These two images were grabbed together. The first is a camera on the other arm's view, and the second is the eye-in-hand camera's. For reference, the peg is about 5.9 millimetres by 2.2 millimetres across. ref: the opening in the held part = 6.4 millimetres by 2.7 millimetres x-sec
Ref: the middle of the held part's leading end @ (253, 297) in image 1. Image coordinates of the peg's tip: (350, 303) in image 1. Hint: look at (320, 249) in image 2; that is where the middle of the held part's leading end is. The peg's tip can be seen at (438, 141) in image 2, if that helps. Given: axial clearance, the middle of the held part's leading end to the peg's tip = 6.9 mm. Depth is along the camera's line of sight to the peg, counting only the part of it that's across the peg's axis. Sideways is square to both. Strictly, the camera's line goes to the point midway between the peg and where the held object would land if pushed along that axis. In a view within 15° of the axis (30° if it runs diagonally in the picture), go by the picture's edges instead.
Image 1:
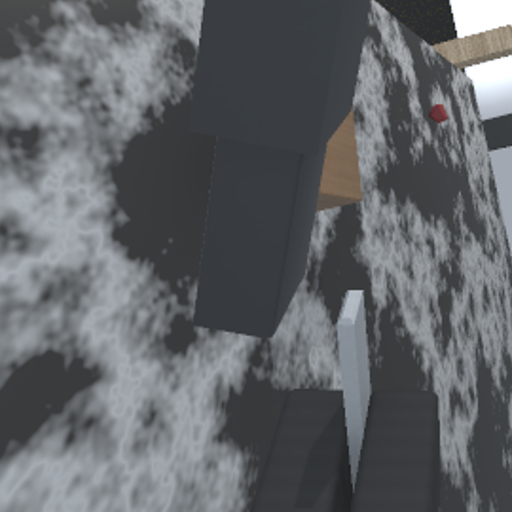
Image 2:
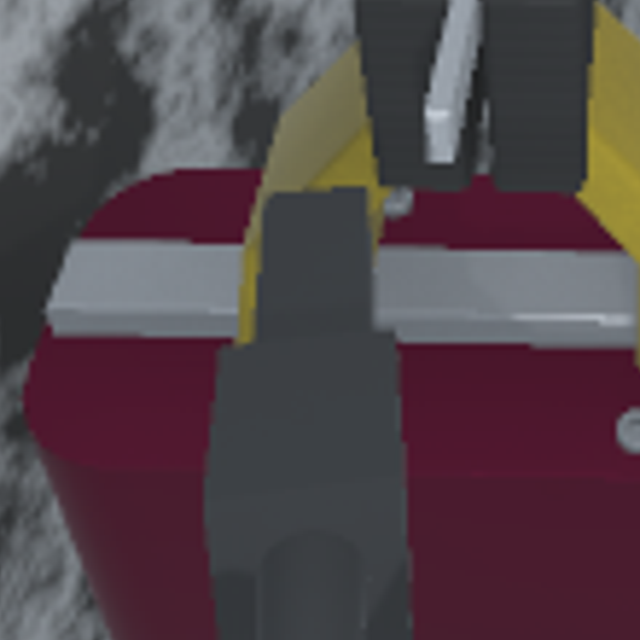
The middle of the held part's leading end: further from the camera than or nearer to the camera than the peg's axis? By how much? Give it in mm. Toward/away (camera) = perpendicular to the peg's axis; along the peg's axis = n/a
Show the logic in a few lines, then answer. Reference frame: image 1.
Image 1: leading end at (253, 297), peg at (350, 303)
Image 2: leading end at (320, 249), peg at (438, 141)
Let g be the gap along the axis, d the offset away from image 1's camera, and s the offset to the right in image 1
s ≈ -11.1 mm
In image 1 it looks 2.6 mm out along the axis: 0.73 g + 0.68 d + 0.07 s = 2.6
In image 2 it looks 10.7 mm out along the axis: 0.65 g - 0.63 d - 0.43 s = 10.7
Solving: g = 6.8 mm, d = -2.4 mm
So: nearer, 2.4 mm
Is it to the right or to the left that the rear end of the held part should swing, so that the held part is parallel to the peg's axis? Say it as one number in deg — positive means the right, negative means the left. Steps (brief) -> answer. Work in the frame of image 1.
Leading end at (253, 297)
30 mm back along its center line: (291, 51)
If it were straight, that would be at (214, 56)
The difference has a component of 76.1 px to the right
At about 10.52 px/mm, that's 76.1 / 10.52 = 7.2 mm
Its rear end leans asin(7.2 / 30) = 14° that way, so its leading end points to the left
So: -14
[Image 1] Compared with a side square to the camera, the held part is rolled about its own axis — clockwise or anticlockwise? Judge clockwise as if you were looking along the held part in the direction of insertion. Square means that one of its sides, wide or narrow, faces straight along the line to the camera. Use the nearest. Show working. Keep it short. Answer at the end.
Across its leading end, its midline runs from (217, 291) to (290, 304)
Square to the camera, that would run from (213, 298) to (292, 297)
So it's rolled about 16° clockwise
So: clockwise
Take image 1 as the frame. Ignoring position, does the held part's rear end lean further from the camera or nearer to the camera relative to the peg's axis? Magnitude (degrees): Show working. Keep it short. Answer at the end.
If it were straight, the held part would be seen about 49° from end-on
It's seen about 53° from end-on
Its rear end leans 53 - 49 = 4° further from the camera, so its leading end points nearer to the camera
So: further, 4°
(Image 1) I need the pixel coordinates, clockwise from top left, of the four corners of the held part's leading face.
(239, 261), (306, 273), (271, 341), (189, 327)
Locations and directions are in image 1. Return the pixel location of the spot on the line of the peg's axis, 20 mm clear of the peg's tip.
(338, 172)
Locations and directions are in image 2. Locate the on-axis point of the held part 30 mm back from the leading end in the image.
(314, 500)
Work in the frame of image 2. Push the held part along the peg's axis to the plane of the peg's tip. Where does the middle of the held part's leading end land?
(336, 194)
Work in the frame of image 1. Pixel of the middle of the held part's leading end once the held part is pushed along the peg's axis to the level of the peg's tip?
(261, 342)
